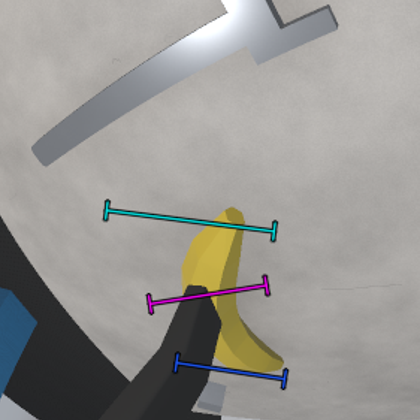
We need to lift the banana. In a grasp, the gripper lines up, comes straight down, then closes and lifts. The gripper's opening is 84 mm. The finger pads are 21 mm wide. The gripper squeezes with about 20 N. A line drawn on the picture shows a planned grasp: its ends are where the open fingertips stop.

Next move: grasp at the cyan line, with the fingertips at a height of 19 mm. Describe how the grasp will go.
The fingers miss it, and close on air.
